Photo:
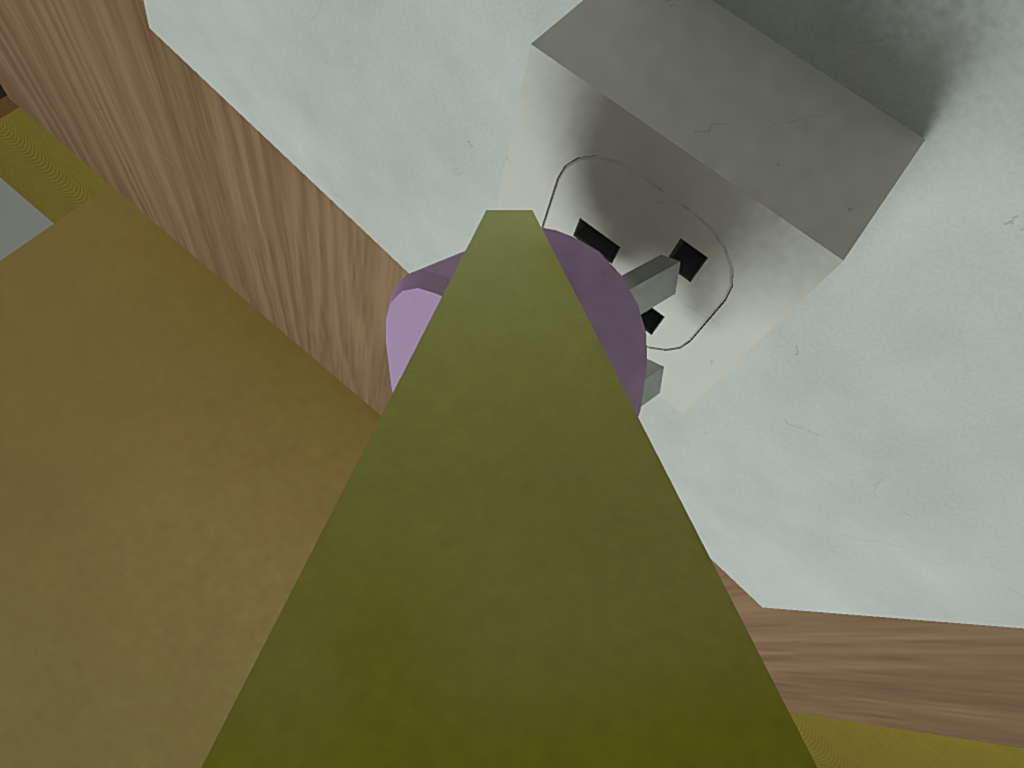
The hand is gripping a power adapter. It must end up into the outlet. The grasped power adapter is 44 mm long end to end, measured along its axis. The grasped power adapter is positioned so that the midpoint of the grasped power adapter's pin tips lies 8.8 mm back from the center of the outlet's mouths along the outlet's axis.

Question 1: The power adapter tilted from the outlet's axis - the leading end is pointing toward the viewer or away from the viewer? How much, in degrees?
Away, 14 degrees
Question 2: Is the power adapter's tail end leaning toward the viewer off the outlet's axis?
Yes
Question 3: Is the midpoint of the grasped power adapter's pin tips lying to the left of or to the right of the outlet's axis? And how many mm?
Right, 5.2 mm
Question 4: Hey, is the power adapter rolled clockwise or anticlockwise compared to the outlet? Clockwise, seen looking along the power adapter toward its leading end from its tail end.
Anticlockwise
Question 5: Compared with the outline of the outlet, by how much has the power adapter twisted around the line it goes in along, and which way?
Anticlockwise, 27°.
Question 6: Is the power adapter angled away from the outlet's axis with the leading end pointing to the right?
Yes
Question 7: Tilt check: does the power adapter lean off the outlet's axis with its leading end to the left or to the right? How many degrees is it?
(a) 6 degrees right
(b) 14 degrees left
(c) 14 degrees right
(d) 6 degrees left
c
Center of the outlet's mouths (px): [626, 263]
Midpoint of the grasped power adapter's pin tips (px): [621, 308]
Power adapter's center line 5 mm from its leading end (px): [605, 318]
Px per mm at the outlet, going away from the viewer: 3.1
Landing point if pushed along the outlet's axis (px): [645, 280]
